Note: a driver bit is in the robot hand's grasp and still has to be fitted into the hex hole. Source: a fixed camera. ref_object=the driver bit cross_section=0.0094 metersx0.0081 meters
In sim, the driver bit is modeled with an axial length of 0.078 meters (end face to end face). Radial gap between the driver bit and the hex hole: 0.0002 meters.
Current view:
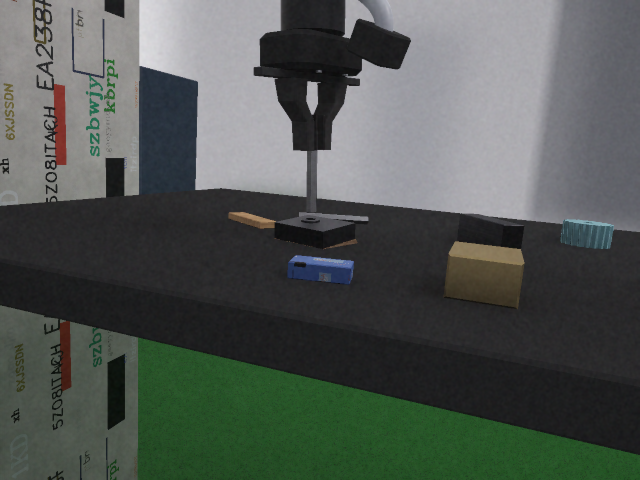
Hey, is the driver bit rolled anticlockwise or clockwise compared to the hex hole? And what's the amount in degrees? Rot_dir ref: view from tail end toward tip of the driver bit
Unclear from this view: somewhere between 22° clockwise and 21° anticlockwise. A closer look or another angle would help.

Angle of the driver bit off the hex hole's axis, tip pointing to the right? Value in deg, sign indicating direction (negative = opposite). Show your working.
Tip at (311, 212)
50 mm back along its center line: (312, 153)
If it were straight, that would be at (312, 153)
The difference has a component of 0.0 px to the left
At about 1.19 px/mm, that's 0.0 / 1.19 = 0.0 mm
Its tail end leans asin(0.0 / 50) = 0° that way
Answer: 0
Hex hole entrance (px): (310, 219)
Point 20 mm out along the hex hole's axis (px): (310, 196)
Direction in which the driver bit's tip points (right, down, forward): [-0.02, 0.97, 0.24]
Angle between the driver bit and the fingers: 0°
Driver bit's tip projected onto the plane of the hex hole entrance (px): (311, 219)
